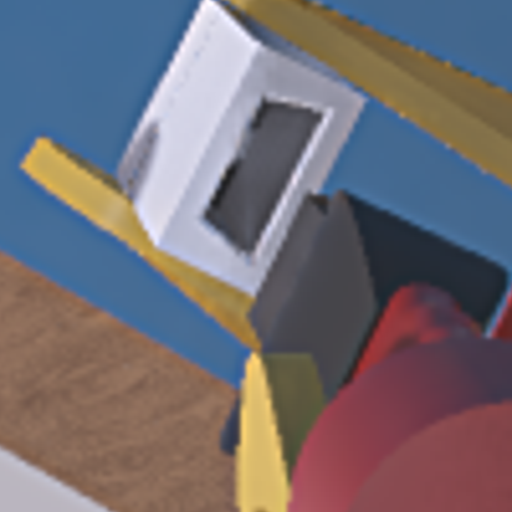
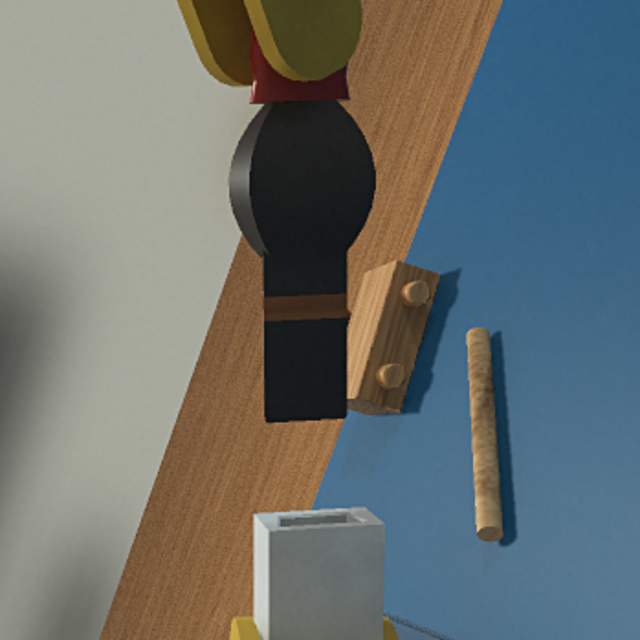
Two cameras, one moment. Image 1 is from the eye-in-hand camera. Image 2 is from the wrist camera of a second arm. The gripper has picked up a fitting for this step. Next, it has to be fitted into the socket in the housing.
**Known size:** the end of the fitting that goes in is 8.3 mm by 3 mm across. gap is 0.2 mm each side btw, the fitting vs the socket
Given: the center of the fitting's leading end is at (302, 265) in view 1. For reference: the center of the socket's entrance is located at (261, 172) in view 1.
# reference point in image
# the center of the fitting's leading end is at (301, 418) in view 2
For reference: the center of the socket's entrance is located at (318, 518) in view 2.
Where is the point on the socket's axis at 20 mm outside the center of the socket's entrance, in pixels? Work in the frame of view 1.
(318, 241)
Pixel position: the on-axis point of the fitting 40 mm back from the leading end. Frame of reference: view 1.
(422, 446)
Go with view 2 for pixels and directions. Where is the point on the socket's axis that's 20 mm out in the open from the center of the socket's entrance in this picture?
(319, 324)
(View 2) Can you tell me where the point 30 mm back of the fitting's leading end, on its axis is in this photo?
(299, 108)
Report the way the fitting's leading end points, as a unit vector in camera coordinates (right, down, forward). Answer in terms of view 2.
[0.03, 0.99, 0.16]
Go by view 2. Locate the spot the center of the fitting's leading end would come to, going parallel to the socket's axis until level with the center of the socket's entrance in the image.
(301, 525)
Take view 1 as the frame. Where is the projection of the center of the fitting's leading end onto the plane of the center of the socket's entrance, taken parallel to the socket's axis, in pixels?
(272, 226)
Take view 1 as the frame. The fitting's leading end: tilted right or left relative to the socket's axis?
Right
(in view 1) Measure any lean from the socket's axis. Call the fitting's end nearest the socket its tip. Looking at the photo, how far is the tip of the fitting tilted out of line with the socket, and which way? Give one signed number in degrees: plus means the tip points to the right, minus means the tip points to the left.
1.8°
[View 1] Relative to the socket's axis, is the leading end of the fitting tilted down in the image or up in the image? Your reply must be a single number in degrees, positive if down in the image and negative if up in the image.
0.9
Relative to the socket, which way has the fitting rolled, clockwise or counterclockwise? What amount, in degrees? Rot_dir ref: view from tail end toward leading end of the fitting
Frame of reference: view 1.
Counterclockwise, 1.6 degrees
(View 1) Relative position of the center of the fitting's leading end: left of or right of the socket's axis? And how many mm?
Right, 0.6 mm
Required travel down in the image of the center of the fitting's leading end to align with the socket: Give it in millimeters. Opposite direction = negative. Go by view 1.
-2.8
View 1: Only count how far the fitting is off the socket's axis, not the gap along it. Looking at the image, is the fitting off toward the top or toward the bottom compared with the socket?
It's off toward the bottom of the image.
